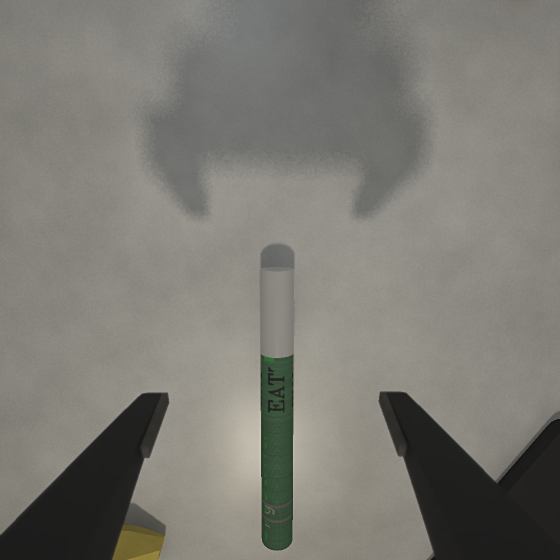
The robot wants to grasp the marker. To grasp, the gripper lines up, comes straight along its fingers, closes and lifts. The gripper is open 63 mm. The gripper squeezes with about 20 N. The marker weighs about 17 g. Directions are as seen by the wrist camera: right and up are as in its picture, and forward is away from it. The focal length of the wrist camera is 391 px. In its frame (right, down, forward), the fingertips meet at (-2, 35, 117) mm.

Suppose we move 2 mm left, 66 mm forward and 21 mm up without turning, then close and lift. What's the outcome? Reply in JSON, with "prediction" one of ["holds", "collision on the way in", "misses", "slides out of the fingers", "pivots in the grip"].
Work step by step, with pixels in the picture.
Open fingertips: (205, 309) and (340, 309)
Their height above the table: 9 mm
Way in: clear.
The fingers overlap it by 8 mm from their tips.
Width at the pads: 15 mm
Once gripped, the pads press on it about 5° from head-on.
Weight: about 17 g
Center of mass: (277, 410)
The pads can hold that.
Answer: {"prediction": "holds"}
